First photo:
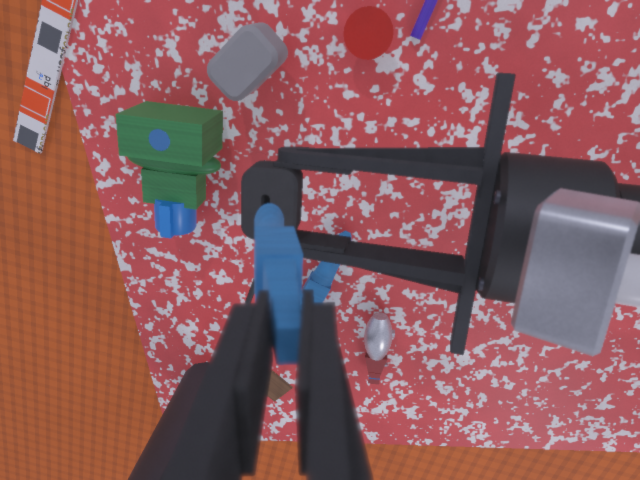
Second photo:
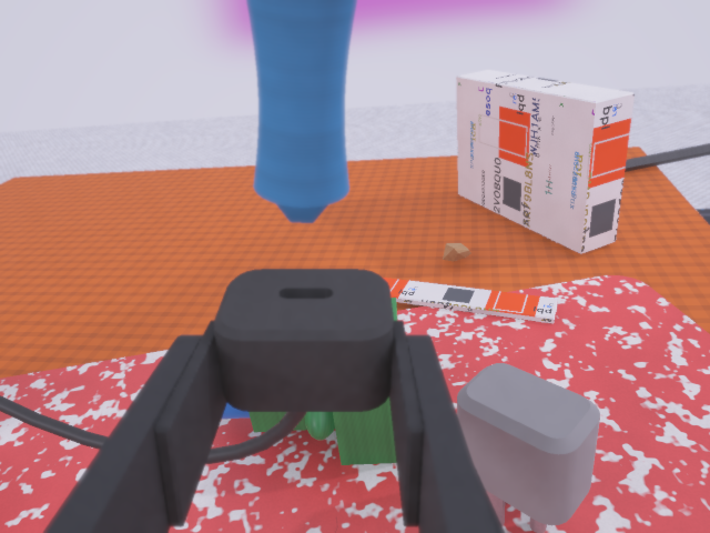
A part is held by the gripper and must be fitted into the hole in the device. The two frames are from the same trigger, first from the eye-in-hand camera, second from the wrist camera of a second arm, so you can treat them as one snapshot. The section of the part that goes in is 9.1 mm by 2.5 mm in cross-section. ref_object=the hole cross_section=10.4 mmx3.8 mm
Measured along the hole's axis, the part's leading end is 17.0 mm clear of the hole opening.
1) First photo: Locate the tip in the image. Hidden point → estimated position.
(268, 218)
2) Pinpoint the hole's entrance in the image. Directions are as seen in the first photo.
(265, 206)
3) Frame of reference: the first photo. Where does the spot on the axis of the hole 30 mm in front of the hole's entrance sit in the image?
(248, 228)
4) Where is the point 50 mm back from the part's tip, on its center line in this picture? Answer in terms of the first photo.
(275, 260)
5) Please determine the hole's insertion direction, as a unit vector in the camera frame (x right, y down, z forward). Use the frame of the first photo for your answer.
[0.11, -0.33, 0.94]
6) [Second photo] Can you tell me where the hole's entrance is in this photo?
(305, 293)
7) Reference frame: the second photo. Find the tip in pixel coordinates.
(301, 220)
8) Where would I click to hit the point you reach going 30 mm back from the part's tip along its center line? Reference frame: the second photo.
(301, 36)
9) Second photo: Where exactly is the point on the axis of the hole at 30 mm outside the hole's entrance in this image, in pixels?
(298, 134)
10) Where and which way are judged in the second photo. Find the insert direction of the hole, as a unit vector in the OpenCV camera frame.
[0.00, 0.88, 0.48]
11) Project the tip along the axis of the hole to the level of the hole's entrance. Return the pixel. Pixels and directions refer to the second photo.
(305, 307)
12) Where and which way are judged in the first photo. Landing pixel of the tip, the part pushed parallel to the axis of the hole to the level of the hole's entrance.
(276, 206)
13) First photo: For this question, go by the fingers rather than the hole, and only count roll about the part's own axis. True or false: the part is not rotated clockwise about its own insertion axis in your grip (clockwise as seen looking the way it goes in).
False
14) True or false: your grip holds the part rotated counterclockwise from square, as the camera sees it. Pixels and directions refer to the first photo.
False
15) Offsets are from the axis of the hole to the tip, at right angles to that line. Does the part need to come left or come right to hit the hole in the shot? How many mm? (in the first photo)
Left, 4.9 mm
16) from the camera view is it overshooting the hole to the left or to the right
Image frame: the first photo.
to the right
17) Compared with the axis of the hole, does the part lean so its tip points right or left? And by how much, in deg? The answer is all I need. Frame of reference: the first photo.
left, 13.9°
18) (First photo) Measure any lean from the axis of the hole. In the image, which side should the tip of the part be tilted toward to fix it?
Right
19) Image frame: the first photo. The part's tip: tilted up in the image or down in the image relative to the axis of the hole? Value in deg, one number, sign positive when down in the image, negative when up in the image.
+2.6
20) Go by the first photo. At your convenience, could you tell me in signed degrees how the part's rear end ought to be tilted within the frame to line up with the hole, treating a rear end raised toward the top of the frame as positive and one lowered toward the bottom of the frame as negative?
-2.6°
